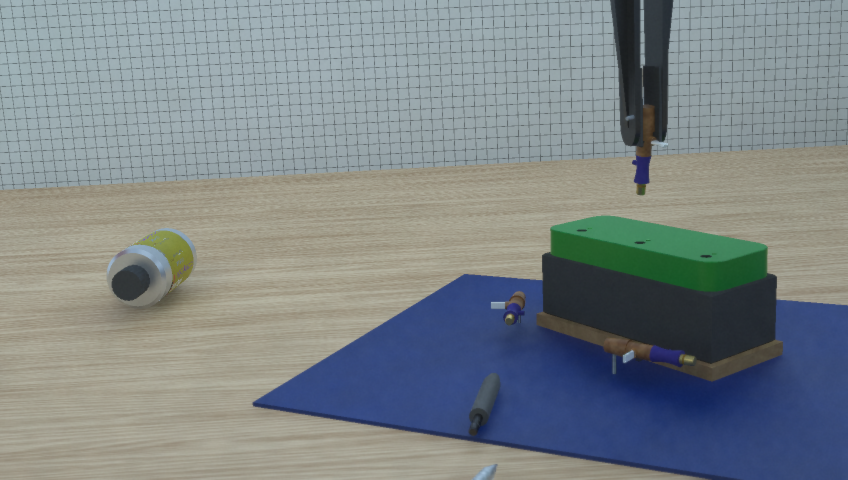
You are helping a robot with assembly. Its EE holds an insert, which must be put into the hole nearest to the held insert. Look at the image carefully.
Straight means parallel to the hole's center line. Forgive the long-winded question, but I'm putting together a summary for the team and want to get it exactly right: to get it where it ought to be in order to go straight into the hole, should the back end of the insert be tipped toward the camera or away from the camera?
Away
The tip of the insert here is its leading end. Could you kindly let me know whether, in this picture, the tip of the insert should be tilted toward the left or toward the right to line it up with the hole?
The tip should be tilted toward the right.
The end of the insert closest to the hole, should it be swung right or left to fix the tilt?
It should be swung right.
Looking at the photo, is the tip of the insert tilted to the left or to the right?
To the left.
